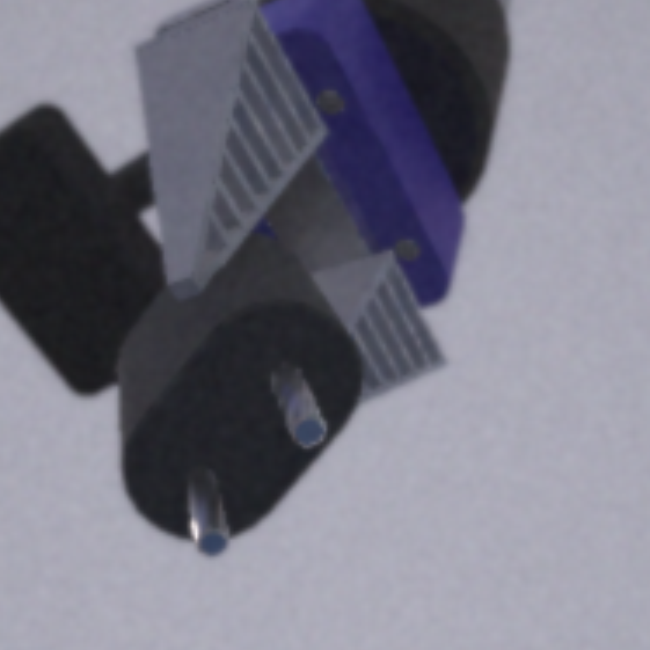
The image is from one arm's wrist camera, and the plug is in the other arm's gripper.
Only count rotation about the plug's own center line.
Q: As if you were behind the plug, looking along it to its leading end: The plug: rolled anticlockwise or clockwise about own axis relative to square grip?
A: Clockwise
